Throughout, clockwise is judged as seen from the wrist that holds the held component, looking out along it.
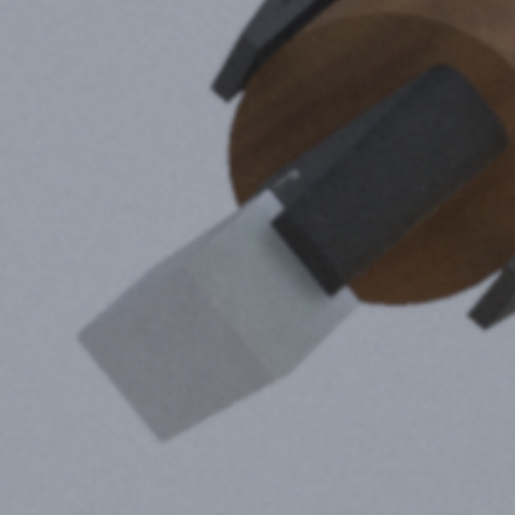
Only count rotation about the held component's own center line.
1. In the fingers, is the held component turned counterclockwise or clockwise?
Counterclockwise
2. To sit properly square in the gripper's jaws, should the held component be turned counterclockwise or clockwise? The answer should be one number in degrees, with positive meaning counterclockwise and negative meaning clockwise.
-15.0
